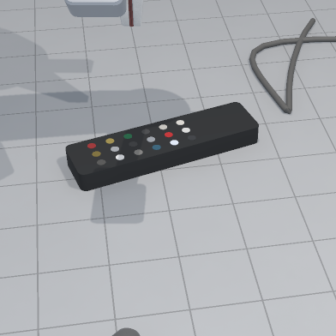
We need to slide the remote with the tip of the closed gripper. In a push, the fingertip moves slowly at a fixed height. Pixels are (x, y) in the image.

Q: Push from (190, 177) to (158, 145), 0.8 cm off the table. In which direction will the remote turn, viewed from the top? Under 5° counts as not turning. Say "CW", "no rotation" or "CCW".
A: CW
